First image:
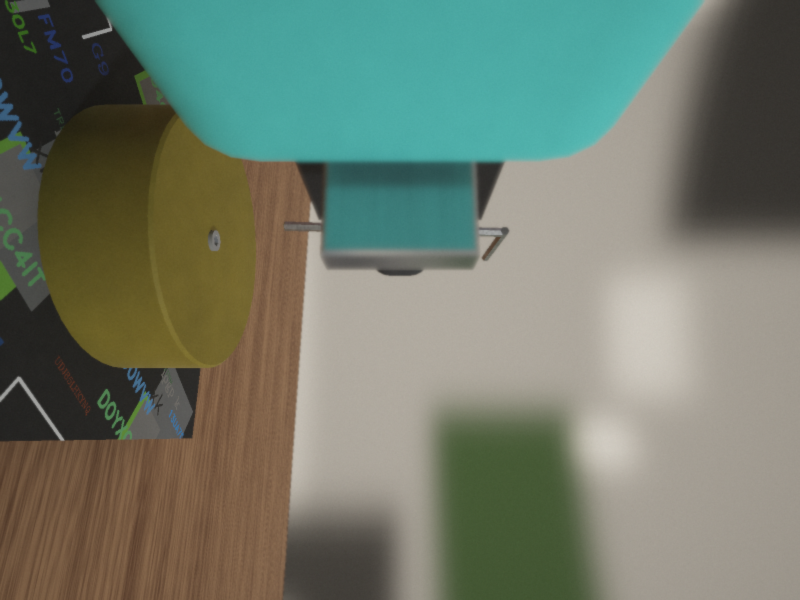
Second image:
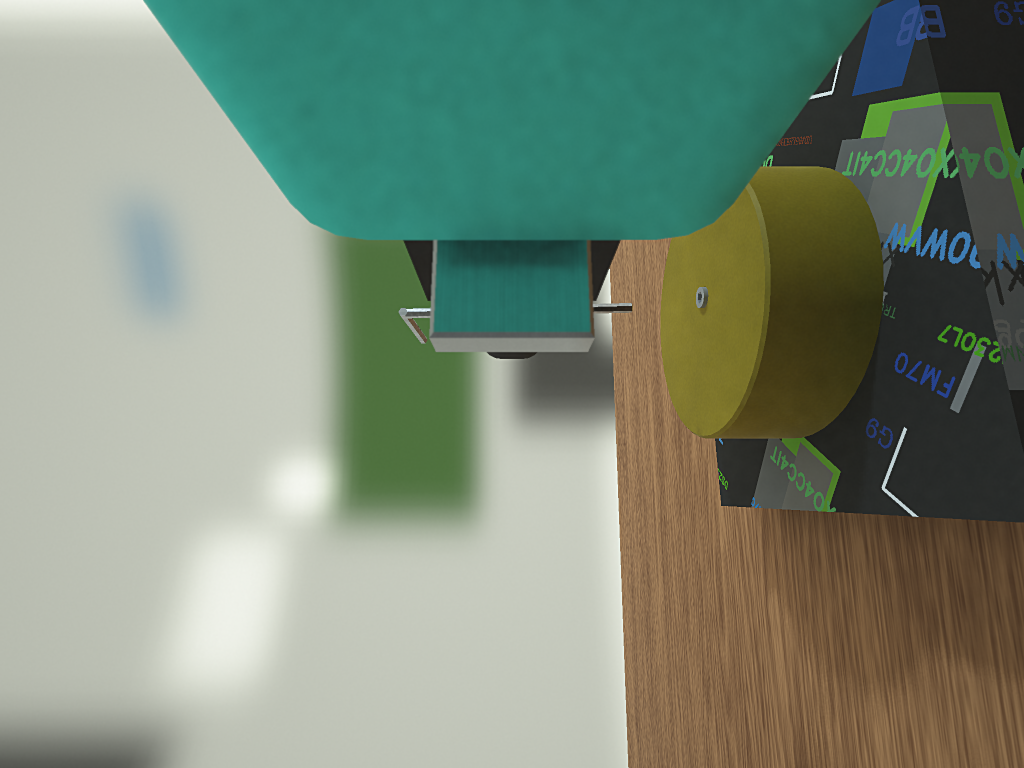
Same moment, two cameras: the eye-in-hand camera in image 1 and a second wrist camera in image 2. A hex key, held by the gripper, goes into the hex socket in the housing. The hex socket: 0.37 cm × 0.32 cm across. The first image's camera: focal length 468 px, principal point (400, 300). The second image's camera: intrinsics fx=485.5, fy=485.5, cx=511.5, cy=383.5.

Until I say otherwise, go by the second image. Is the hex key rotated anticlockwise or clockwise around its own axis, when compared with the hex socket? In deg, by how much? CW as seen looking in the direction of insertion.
Can't tell exactly from this view: probably between 14.0° clockwise and 18.0° anticlockwise. I'd look again from closer, or from another side.
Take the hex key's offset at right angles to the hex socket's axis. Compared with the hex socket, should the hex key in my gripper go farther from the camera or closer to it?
It should go farther from the camera.
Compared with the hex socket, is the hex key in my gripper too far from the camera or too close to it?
It's too close to the camera.
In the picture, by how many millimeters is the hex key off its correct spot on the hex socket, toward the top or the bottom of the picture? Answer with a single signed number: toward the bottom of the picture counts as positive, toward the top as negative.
+3 mm
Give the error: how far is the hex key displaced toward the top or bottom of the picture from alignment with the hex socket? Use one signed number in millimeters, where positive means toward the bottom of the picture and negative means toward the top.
+3 mm
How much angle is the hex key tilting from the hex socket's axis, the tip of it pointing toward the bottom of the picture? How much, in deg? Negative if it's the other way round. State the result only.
-1.5
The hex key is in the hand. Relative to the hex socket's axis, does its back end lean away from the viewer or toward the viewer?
away
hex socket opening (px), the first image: (216, 240)
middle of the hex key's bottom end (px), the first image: (284, 226)
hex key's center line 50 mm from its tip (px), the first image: (435, 230)
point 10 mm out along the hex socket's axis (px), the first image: (246, 240)
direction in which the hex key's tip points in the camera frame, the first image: [-1.00, -0.02, -0.07]
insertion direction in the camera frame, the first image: [-1.00, 0.00, 0.00]
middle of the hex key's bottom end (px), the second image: (631, 307)
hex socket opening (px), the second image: (699, 297)
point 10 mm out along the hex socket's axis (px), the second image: (668, 297)
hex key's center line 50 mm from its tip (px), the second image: (475, 311)
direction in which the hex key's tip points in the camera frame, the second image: [1.00, -0.02, -0.07]
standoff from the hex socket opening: 23 mm
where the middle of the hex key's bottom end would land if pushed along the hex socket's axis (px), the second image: (703, 307)
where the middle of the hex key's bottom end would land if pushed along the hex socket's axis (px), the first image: (215, 226)
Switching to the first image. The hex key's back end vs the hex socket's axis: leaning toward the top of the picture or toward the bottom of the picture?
down
